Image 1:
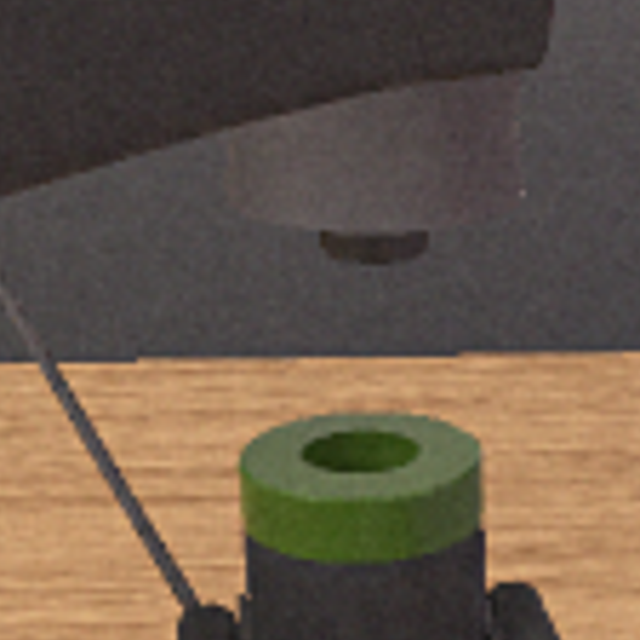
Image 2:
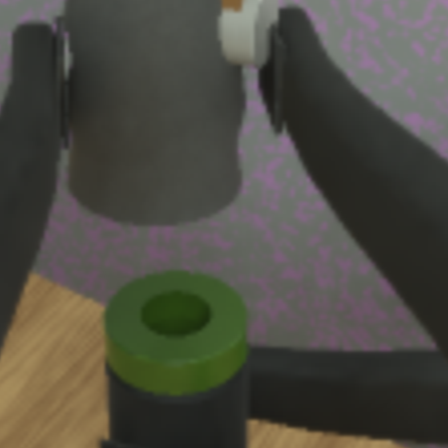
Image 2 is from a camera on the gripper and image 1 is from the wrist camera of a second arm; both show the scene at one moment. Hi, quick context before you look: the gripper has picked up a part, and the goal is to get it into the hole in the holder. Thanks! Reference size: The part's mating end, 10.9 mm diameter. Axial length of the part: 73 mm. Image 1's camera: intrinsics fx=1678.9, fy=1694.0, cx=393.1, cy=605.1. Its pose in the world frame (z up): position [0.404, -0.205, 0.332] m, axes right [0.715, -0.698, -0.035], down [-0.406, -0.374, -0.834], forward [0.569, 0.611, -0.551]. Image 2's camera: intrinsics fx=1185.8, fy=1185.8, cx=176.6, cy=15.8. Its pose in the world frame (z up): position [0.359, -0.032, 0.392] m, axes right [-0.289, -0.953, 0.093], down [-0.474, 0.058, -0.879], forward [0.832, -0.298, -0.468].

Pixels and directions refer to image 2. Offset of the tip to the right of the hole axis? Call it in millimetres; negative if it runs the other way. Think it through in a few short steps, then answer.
Tip at [153, 205], hole at [175, 313]
Gap along the axis ≈ 19.6 mm
Pushed straight in, it lands at [156, 299]
Its miss has a component of 18.8 px left
Scale that way ≈ 5.7 px/mm
Offset = 18.8 / 5.7 = 3.3 mm
Final answer: -3.3
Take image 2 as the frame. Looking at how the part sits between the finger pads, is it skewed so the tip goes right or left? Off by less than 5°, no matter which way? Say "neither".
neither
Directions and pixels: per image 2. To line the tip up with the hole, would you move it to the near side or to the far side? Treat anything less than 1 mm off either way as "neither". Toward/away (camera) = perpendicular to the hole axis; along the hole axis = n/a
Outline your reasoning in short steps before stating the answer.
Image 2: tip at [153, 205], hole at [175, 313]
Image 1: tip at [374, 249], hole at [360, 451]
Let g be the gap along the axis, d the offset away from image 2's camera, and s the offset to the right in image 2
s ≈ -3.3 mm
In image 2 it looks 17.9 mm out along the axis: 0.79 g + 0.62 d + 0.01 s = 17.9
In image 1 it looks 2.1 mm across the axis (right is positive): 0.89 d + 0.45 s = 2.1
Solving: g = 19.5 mm, d = 4.0 mm
Final answer: Near side
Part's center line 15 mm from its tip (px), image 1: [373, 95]
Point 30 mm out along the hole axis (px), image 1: [350, 153]
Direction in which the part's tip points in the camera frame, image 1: [0.00, 0.88, 0.47]
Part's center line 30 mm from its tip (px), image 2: [156, 46]
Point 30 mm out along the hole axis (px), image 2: [172, 165]
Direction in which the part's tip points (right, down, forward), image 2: [-0.02, 0.91, 0.40]
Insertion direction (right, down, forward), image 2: [0.02, 0.91, 0.41]
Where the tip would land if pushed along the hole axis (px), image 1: [380, 434]
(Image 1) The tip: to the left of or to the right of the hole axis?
Right
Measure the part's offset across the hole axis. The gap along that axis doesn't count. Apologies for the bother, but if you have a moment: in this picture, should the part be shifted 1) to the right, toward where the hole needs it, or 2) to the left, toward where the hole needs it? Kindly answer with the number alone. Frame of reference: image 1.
2
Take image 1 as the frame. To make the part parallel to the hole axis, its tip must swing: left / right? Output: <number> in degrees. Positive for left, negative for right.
-1
